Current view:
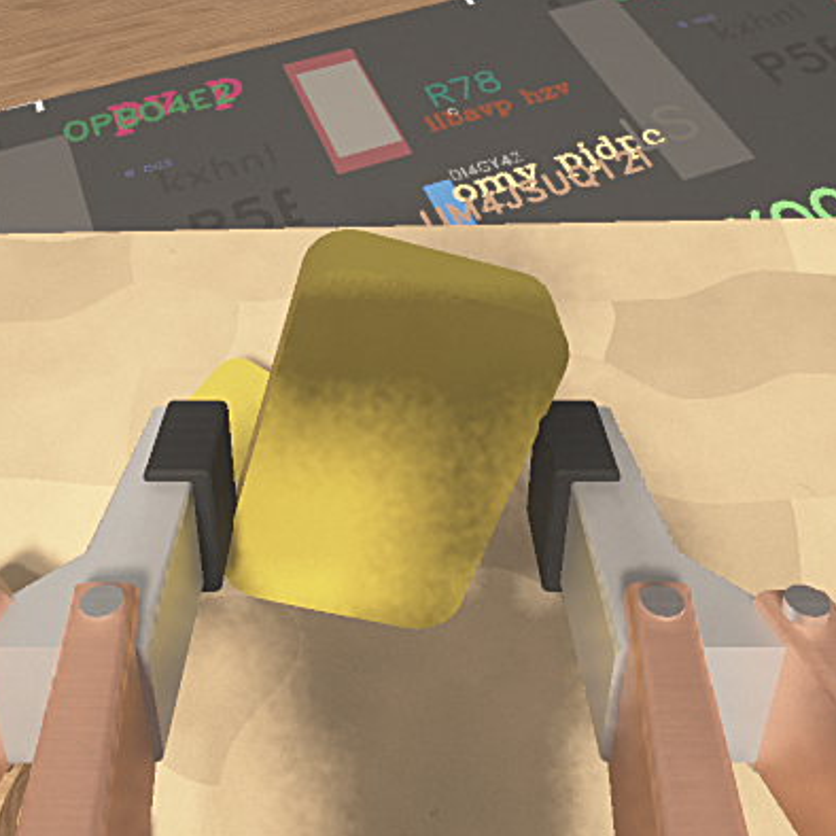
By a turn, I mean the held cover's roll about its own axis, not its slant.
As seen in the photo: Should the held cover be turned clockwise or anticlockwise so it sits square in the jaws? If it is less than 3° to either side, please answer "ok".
anticlockwise
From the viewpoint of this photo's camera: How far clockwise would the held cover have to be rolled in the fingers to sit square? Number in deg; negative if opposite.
-16
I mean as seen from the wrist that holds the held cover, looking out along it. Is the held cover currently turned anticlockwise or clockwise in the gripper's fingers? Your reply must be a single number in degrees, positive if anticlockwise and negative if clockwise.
-16
